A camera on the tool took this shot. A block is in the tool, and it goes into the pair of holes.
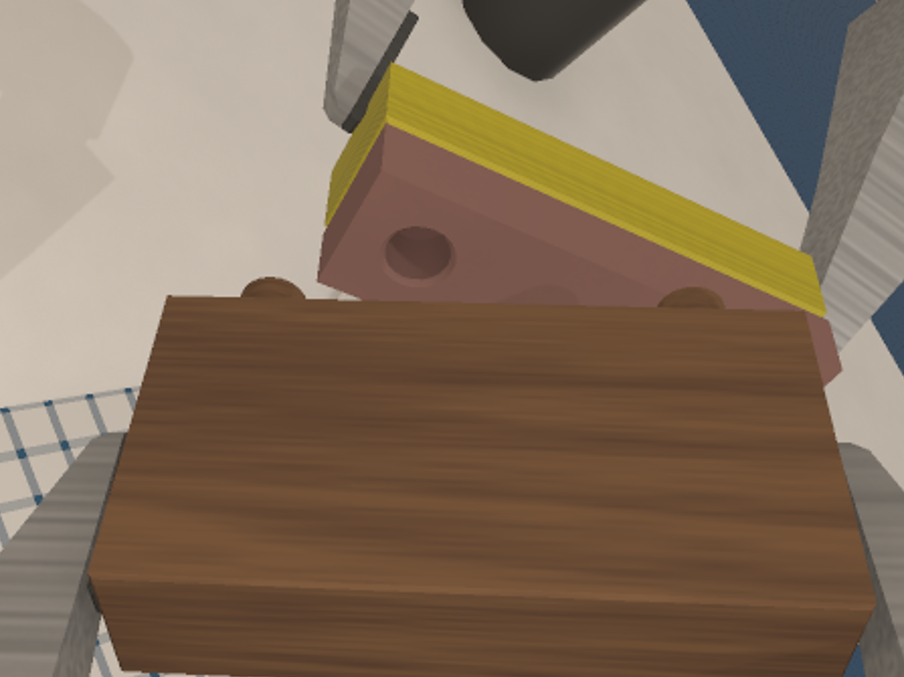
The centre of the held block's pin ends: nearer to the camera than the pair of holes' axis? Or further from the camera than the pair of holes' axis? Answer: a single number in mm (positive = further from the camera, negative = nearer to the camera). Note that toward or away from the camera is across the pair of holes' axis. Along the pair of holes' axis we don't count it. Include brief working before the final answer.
Leading end at (479, 304), pair of holes at (585, 327)
Gap along the axis ≈ 9.0 mm
Pushed straight in, it lands at (479, 253)
Its miss has a component of 79.7 px nearer to the camera
Scale that way ≈ 6.3 px/mm
Offset = 79.7 / 6.3 = 12.7 mm
So: -12.7
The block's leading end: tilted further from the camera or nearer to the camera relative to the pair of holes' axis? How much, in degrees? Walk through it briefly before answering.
Leading end at (479, 304)
30 mm back along its center line: (474, 508)
If it were straight, that would be at (478, 512)
The difference has a component of 3.7 px nearer to the camera
At about 6.53 px/mm, that's 3.7 / 6.53 = 0.6 mm
Its rear end leans asin(0.6 / 30) = 1° that way, so its leading end points further from the camera
So: 1° further
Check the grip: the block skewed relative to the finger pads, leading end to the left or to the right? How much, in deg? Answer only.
1° right
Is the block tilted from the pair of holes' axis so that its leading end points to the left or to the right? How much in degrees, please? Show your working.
Leading end at (479, 304)
30 mm back along its center line: (474, 508)
If it were straight, that would be at (478, 512)
The difference has a component of 4.0 px to the left
At about 10.37 px/mm, that's 4.0 / 10.37 = 0.4 mm
Its rear end leans asin(0.4 / 30) = 1° that way, so its leading end points to the right
So: 1° right
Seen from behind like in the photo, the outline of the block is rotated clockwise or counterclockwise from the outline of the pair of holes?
counterclockwise
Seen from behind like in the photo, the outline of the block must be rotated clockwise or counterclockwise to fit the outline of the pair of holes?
clockwise
